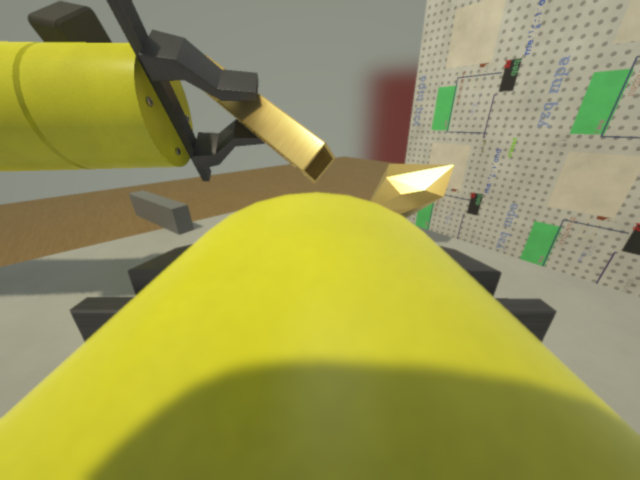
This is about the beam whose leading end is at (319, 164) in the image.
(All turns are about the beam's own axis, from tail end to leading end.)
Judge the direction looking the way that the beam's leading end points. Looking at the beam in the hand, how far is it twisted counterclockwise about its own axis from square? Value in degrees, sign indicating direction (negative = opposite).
-30
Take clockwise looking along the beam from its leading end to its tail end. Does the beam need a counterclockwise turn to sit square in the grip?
no
